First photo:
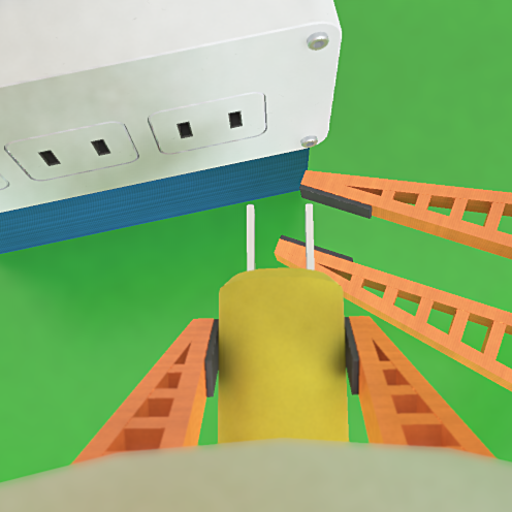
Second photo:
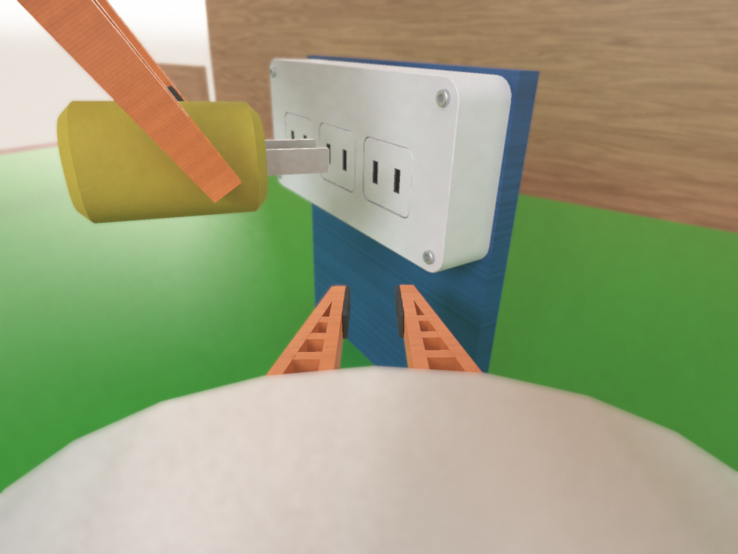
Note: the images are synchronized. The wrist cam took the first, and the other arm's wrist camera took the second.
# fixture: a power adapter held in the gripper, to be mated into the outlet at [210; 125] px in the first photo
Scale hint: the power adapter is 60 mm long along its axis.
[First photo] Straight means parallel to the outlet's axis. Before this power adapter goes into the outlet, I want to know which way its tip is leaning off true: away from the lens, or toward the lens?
Away from the lens

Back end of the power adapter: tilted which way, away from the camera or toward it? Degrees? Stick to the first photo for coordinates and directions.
Toward the camera, 2°

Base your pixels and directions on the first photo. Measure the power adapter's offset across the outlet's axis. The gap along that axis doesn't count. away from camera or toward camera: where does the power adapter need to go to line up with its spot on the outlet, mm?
away from camera, 12 mm

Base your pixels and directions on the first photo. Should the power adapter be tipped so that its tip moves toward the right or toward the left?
Its tip should move toward the left.

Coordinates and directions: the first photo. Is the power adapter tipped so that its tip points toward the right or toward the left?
Its tip points toward the right.

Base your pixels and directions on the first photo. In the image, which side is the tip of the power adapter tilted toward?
Right

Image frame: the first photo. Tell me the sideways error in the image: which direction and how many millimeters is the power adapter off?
Right, 11 mm

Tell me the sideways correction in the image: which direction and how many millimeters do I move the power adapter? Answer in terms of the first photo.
Left, 11 mm
